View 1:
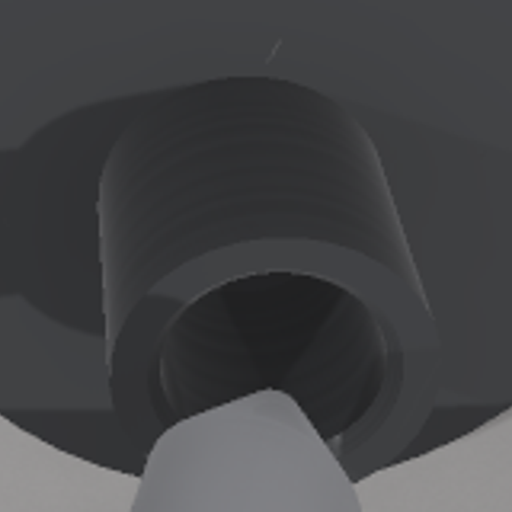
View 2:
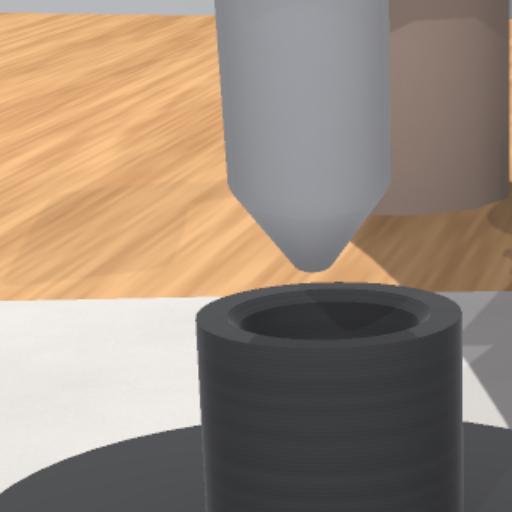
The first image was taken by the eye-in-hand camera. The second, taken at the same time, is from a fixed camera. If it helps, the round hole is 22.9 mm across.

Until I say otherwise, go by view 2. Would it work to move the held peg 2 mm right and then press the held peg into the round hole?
Not yet. Swing the held peg's tail end 18° away from the camera, pivoting on its tip. Then make that move, and slide it straight in.
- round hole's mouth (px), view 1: [275, 375]
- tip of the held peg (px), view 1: [275, 411]
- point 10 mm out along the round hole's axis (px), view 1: [290, 451]
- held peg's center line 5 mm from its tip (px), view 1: [265, 448]
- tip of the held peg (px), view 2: [313, 262]
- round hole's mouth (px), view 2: [329, 313]
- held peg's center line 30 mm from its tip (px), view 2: [303, 35]
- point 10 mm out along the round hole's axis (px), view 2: [327, 234]
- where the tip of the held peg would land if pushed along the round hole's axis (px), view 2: [314, 315]
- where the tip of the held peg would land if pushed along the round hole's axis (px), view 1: [265, 360]

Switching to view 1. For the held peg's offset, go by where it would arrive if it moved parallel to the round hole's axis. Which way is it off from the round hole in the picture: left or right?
Left

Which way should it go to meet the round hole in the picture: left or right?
Right

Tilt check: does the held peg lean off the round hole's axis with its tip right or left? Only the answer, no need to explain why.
right
